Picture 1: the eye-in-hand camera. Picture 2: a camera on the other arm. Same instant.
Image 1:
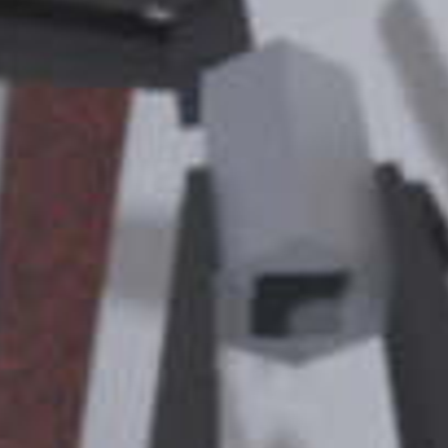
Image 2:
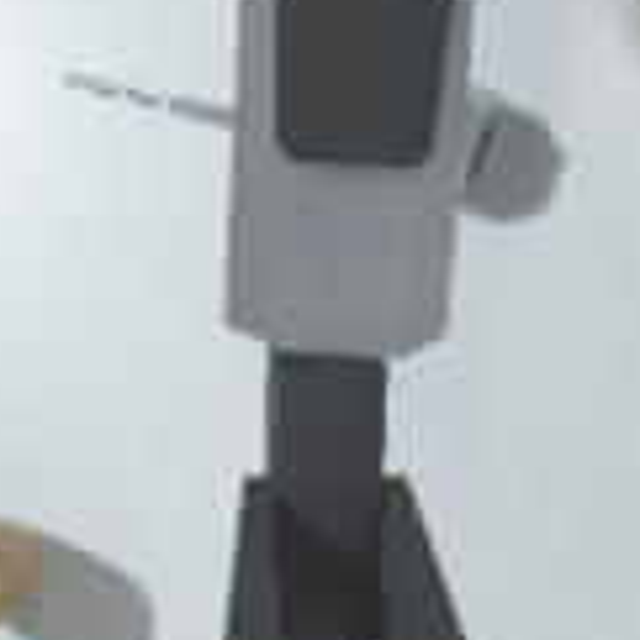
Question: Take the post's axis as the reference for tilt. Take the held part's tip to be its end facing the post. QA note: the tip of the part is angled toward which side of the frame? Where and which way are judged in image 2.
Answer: Left
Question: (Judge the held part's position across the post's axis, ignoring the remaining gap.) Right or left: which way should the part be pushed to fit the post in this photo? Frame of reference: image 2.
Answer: It should be pushed to the left.
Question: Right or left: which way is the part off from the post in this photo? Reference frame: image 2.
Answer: It's off to the right.
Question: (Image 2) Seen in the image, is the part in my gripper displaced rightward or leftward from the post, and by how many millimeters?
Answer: Rightward, 1.1 mm
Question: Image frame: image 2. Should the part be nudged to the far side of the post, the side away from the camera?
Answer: No
